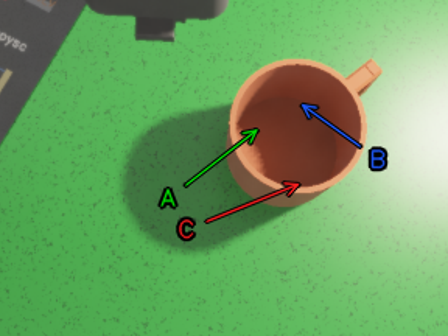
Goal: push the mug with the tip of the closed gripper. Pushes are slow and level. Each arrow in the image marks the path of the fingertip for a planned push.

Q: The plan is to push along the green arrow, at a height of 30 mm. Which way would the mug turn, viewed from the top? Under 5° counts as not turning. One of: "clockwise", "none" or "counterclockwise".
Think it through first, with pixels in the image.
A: The push goes from (185, 185) to (256, 130).
In the image, it goes mostly right.
The center of mass is at (295, 135).
The push's line passes above the center of mass.
Pushing right, above the center of mass, turns it clockwise.
Answer: clockwise
